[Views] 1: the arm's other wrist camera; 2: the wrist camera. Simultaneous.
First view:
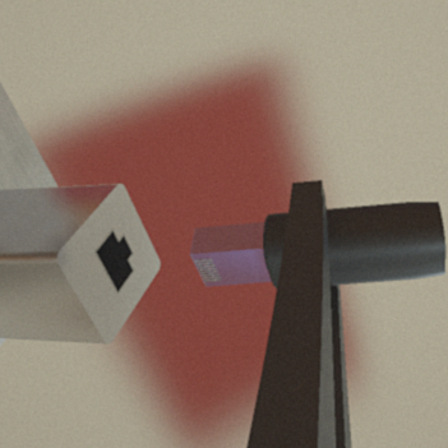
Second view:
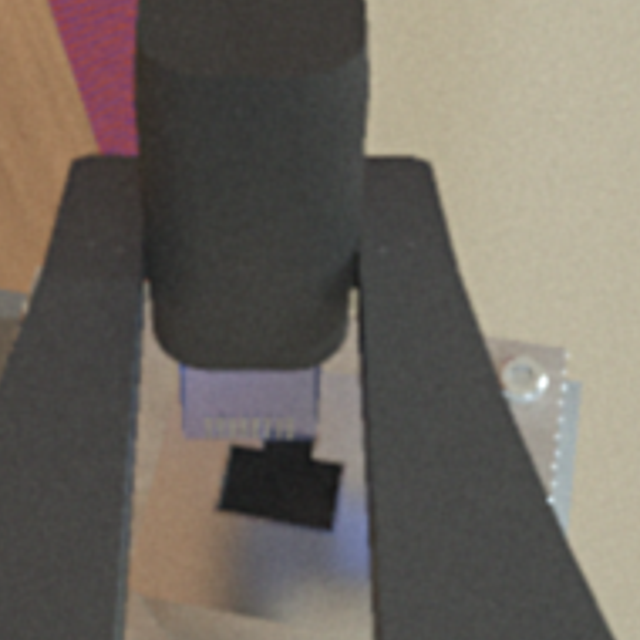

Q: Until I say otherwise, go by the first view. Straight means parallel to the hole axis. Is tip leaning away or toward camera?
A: toward

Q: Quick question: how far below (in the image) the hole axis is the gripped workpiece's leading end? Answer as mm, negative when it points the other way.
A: -0.8

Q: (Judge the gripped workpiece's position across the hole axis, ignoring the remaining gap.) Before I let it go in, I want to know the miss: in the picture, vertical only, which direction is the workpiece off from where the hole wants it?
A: Up

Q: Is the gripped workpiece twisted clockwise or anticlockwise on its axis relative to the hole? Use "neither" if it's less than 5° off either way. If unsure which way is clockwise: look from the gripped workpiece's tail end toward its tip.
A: Anticlockwise

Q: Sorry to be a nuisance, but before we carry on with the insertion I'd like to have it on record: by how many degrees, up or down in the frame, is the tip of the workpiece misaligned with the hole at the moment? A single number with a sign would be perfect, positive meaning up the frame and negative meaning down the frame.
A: -4.3°

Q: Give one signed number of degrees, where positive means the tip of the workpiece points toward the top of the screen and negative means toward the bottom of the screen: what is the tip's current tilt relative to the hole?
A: -4.3
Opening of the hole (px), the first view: (115, 261)
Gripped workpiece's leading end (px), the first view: (200, 257)
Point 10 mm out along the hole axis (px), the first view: (154, 261)
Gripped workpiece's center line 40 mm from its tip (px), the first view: (393, 242)
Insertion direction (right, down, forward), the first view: [-0.95, 0.06, 0.31]
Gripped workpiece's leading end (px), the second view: (249, 406)
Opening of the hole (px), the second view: (280, 486)
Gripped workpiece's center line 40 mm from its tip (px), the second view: (251, 108)
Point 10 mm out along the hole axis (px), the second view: (269, 454)
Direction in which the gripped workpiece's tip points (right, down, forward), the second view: [0.00, 0.71, 0.70]
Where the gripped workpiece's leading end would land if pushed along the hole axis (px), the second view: (275, 480)
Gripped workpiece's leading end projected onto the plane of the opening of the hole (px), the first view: (115, 257)
